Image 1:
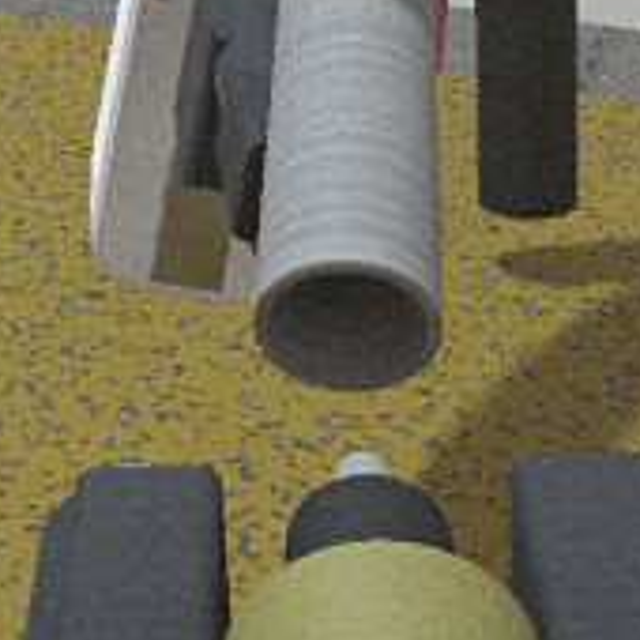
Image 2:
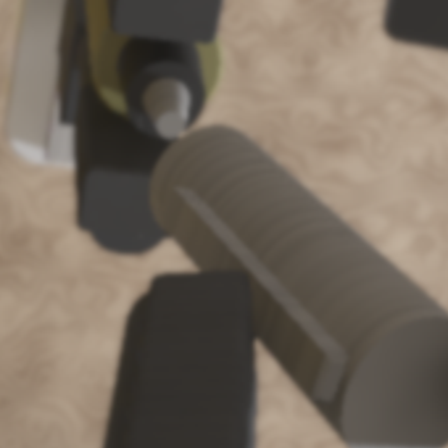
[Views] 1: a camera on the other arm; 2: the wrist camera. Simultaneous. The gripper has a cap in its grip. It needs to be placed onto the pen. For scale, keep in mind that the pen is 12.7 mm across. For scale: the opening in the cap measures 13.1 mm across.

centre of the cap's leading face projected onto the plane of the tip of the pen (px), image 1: (356, 437)
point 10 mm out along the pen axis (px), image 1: (354, 396)
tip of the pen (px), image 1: (362, 474)
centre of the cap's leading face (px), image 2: (206, 181)
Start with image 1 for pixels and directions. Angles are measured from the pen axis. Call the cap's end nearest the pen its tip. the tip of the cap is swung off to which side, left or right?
left
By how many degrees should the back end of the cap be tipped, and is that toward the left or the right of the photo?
5°, toward the left.
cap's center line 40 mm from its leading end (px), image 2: (377, 356)
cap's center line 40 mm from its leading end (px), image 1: (356, 19)
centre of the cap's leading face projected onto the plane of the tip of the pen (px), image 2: (193, 129)
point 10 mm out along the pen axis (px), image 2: (178, 159)
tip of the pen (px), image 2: (171, 125)
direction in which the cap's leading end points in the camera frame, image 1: [-0.11, 0.56, -0.82]
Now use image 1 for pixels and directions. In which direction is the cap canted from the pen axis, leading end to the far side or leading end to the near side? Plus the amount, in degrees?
far side, 17°
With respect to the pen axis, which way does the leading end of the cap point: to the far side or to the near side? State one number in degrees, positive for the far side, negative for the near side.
+17
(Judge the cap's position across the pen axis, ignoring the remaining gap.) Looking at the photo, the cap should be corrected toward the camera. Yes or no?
No
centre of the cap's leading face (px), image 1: (346, 330)
